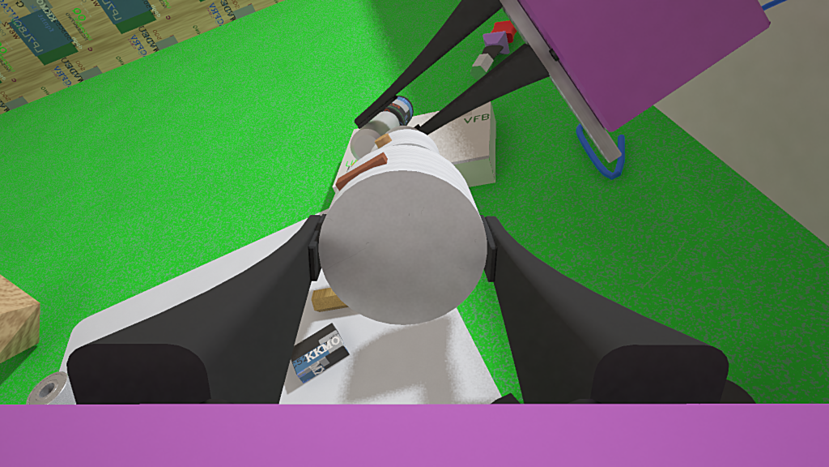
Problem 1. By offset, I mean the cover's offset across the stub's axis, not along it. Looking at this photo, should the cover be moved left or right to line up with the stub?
It should be moved left.
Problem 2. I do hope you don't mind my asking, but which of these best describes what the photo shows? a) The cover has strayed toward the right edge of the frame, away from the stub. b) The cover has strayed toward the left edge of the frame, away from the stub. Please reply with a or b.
a
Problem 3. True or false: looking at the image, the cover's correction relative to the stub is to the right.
False
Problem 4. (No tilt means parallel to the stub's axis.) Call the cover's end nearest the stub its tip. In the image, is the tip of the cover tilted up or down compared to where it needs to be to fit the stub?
up
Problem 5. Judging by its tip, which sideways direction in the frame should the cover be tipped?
Right
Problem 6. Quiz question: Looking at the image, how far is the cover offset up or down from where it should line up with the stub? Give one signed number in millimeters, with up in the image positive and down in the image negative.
-0.7 mm
